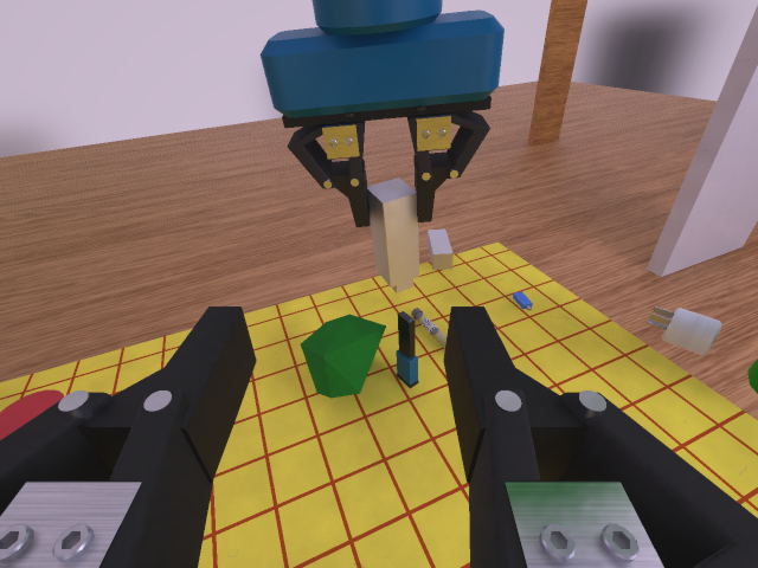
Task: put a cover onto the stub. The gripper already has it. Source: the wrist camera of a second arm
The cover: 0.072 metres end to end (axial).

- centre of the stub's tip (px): x=406, y=315
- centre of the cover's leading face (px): x=397, y=281
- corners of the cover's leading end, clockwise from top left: x=382, y=276, x=399, y=270, x=414, y=286, x=396, y=293
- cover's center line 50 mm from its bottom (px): x=393, y=221
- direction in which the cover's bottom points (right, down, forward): [0.09, 0.75, 0.65]
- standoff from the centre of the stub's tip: 29.5 mm
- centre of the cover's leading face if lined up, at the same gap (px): x=405, y=283
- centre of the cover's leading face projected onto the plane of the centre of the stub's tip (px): x=399, y=312
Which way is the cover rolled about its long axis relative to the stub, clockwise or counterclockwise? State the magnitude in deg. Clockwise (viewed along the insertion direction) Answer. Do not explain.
clockwise, 12°
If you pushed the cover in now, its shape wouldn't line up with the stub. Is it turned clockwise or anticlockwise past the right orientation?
It's turned clockwise past it.
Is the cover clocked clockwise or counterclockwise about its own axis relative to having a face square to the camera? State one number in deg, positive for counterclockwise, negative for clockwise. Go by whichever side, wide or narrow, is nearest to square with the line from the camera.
25
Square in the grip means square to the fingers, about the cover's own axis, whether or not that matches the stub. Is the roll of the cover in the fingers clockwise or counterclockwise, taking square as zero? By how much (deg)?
counterclockwise, 25°
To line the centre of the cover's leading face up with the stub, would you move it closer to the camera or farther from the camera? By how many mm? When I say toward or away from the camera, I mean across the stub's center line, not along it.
closer, 3.0 mm
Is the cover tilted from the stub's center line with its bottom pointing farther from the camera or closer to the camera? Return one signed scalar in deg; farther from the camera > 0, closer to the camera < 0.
5
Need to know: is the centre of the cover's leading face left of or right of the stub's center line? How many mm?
left, 5.3 mm
